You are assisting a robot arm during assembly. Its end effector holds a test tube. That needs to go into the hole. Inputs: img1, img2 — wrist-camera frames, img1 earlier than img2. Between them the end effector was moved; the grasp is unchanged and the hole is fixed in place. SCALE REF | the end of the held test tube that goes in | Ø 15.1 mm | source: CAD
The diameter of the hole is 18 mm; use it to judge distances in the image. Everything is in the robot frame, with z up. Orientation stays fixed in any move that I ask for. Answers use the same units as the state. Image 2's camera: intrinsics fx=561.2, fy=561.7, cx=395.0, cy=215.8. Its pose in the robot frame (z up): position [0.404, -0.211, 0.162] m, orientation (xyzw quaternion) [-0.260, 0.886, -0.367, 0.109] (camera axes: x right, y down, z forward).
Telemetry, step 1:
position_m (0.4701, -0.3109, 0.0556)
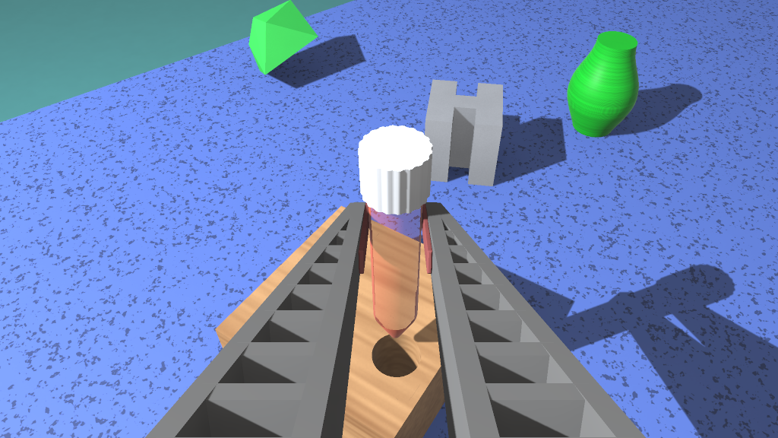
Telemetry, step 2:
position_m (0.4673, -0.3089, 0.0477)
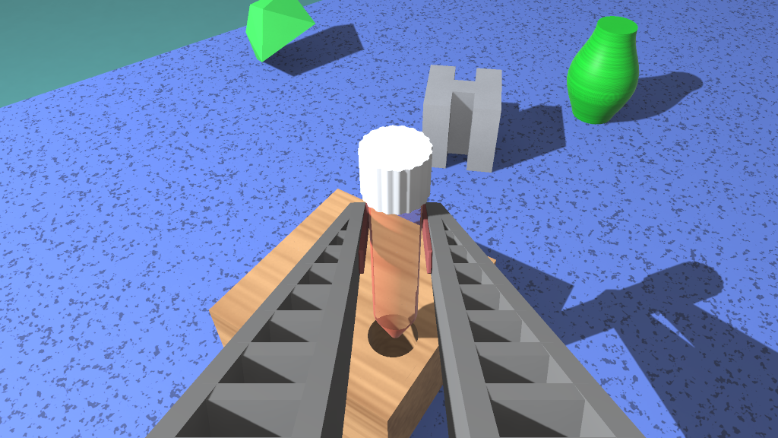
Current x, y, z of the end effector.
(0.4673, -0.3089, 0.0477)
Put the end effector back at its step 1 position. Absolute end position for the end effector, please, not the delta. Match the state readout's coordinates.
(0.4701, -0.3109, 0.0556)
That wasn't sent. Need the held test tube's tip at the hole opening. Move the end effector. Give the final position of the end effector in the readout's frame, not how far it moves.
(0.4678, -0.3079, 0.0475)
